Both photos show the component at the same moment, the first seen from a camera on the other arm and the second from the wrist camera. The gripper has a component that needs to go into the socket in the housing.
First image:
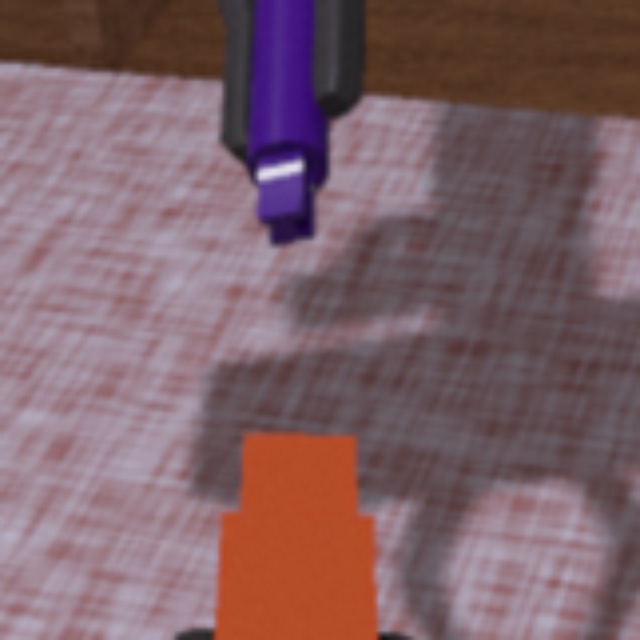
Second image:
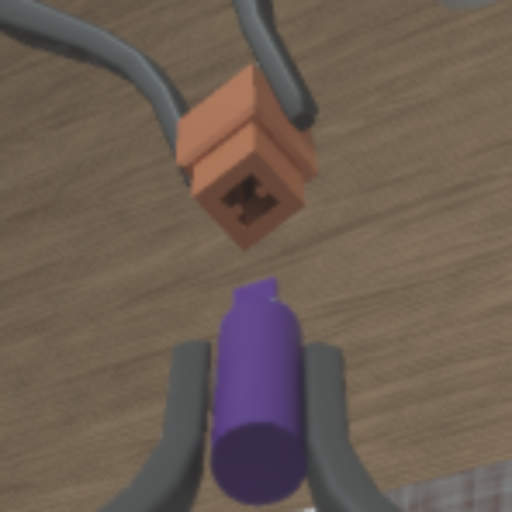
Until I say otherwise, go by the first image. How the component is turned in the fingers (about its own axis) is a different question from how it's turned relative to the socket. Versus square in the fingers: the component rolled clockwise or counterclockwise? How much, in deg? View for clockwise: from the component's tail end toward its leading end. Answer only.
21° counterclockwise
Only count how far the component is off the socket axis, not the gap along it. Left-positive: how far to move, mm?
-1.8 mm
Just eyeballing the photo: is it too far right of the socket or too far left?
It's too far left.
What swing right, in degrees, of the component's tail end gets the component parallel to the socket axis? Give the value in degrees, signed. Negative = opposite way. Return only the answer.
0
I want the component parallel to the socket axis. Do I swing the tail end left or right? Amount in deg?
0°
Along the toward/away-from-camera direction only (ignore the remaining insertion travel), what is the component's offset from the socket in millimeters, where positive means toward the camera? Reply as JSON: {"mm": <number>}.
{"mm": 1.2}
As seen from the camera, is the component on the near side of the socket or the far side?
near
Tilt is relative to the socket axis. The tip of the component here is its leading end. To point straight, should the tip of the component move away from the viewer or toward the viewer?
toward
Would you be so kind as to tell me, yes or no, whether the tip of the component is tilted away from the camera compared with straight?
Yes
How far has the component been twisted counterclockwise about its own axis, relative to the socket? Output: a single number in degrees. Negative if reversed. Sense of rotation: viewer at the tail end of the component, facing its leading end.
-20
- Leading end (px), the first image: (286, 229)
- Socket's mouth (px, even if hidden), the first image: (299, 469)
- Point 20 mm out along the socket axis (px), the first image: (303, 300)
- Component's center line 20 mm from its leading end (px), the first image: (291, 82)
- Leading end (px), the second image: (261, 300)
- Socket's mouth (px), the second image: (249, 201)
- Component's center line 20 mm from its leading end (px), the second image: (259, 399)
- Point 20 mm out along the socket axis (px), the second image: (253, 281)
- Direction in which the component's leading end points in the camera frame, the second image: [0.02, -0.37, 0.93]
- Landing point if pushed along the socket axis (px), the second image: (254, 185)
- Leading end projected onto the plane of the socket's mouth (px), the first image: (278, 460)
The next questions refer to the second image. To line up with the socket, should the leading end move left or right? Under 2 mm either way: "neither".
neither
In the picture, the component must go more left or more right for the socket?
More left
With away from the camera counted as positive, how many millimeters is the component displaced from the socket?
-2.0 mm
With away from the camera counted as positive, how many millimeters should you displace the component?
2.0 mm
